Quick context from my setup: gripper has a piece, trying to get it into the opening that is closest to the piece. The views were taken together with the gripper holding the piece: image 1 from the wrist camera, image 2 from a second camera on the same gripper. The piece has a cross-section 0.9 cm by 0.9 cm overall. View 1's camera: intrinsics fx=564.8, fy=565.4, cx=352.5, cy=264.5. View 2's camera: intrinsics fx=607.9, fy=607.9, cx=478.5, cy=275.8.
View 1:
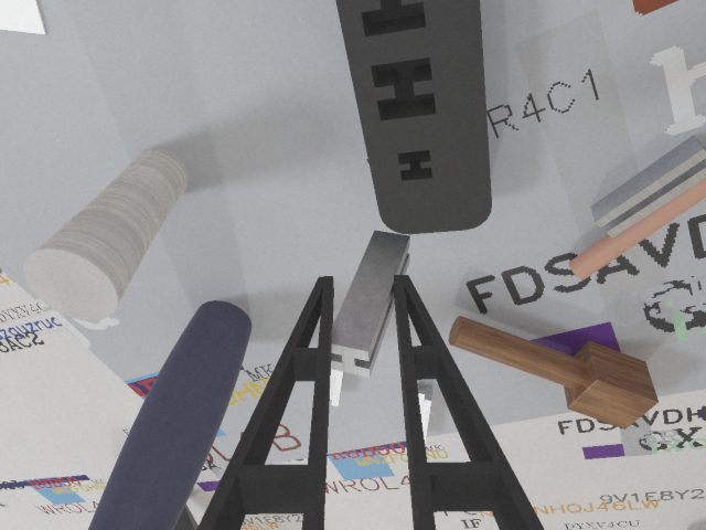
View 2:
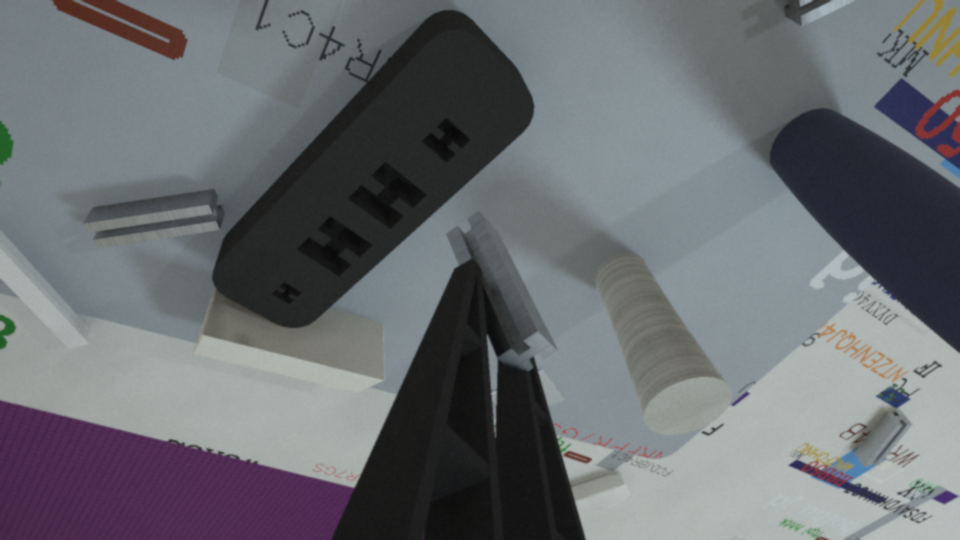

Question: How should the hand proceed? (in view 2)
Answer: Swing the piece's back end 8° left and 7° towards the camera, pivoting on its tip. Twist it 10° counterclockwise, as seen from its back end. Shift the piece 1.5 mm left and 3.0 mm towards the camera. Then guide it straight in.
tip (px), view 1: (392, 246)
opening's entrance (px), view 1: (415, 166)
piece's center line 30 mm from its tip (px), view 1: (356, 337)
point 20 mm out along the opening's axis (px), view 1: (411, 202)
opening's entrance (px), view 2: (446, 140)
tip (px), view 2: (472, 233)
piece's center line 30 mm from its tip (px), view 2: (517, 330)
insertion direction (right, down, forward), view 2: [-0.14, -0.63, 0.76]
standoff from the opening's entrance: 40.5 mm
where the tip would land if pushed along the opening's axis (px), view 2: (453, 149)
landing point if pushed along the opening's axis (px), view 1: (404, 166)
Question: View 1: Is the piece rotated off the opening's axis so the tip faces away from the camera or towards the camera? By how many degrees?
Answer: towards, 6°
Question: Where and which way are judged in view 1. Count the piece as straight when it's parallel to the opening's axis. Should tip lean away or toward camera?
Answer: away
